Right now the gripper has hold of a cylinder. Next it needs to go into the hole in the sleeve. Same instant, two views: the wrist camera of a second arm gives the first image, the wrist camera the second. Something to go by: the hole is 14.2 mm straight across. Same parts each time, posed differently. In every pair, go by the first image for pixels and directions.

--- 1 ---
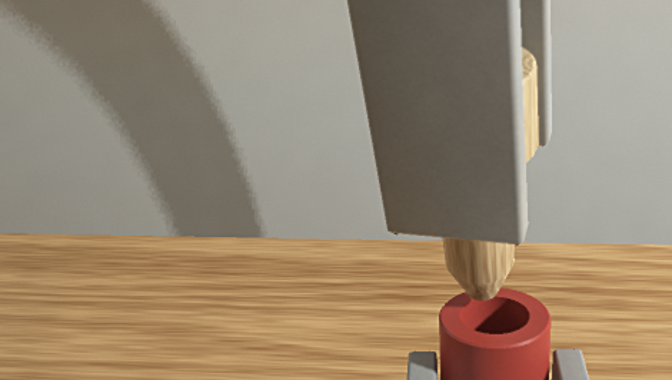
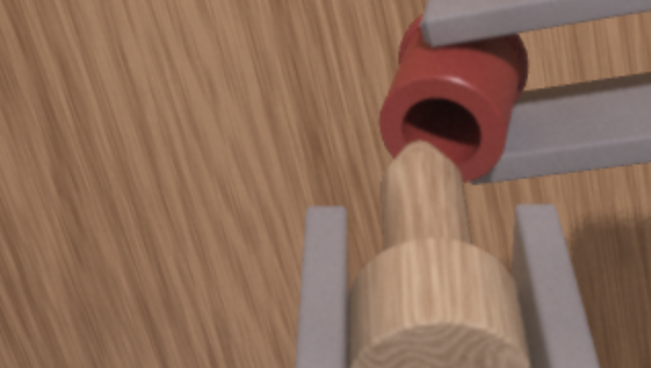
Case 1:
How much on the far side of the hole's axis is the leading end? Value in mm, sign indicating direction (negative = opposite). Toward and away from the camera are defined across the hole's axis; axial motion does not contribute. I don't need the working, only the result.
3.8
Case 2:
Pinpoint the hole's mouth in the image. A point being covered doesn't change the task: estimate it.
(494, 314)
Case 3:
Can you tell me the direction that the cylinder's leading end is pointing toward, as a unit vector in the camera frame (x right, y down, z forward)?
[0.10, 0.83, 0.55]
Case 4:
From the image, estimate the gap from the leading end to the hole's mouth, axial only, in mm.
3.5 mm

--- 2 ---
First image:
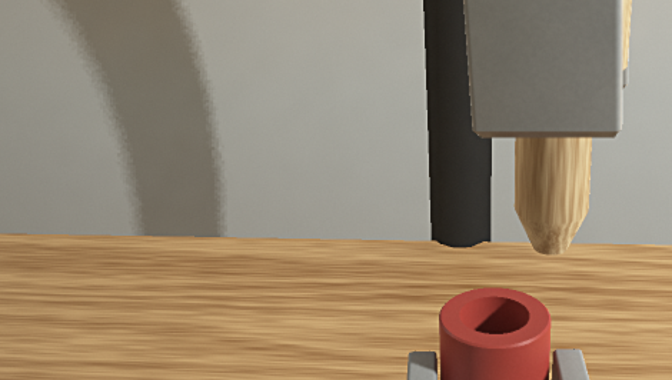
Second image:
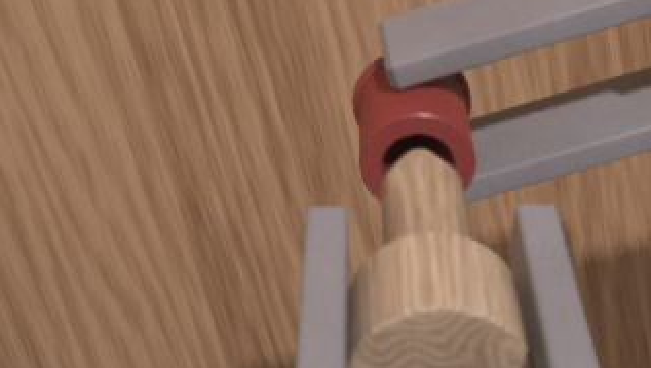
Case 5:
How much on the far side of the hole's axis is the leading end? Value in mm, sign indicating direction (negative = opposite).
-1.0
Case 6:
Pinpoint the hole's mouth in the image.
(494, 314)
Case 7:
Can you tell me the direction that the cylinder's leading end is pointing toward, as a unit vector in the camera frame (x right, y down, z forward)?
[0.03, 0.94, 0.34]
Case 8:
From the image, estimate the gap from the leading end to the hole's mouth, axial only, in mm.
16.0 mm

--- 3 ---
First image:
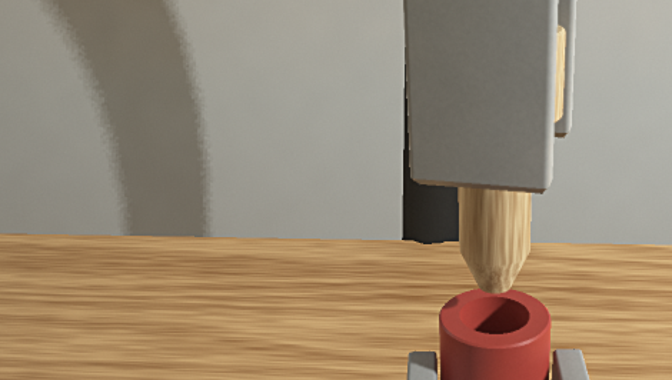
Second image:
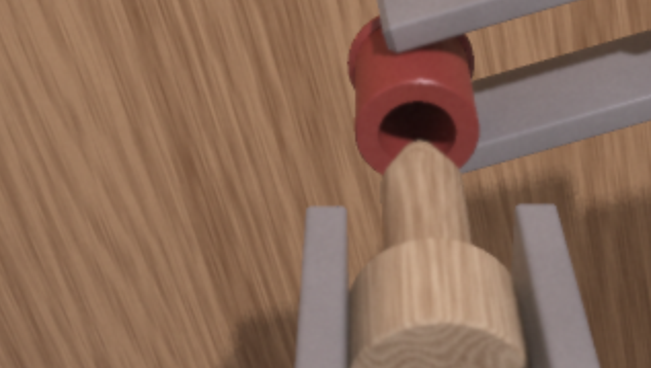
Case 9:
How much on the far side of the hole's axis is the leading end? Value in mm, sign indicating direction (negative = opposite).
0.0
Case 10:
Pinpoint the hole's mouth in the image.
(494, 314)
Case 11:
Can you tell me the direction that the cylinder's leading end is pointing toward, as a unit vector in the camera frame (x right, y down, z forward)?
[0.03, 0.94, 0.34]
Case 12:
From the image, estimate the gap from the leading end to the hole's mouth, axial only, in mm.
6.7 mm
